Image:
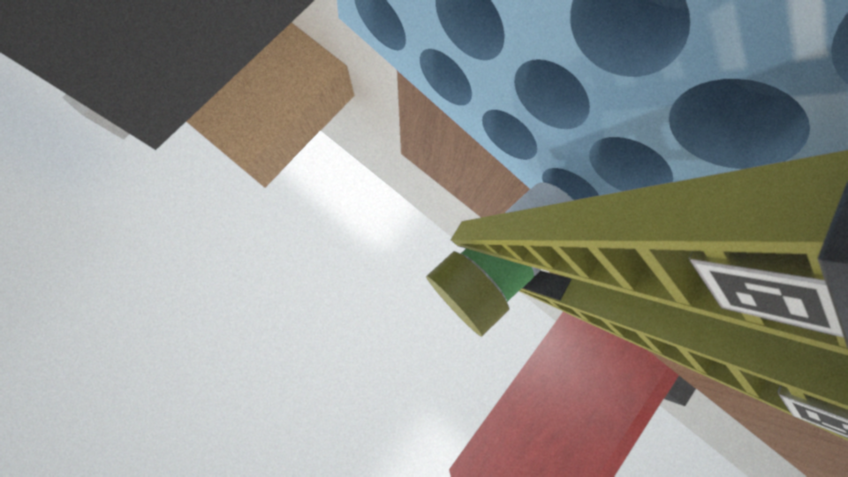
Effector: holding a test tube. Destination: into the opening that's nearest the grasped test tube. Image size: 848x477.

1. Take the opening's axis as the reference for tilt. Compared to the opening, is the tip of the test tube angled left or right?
Right.
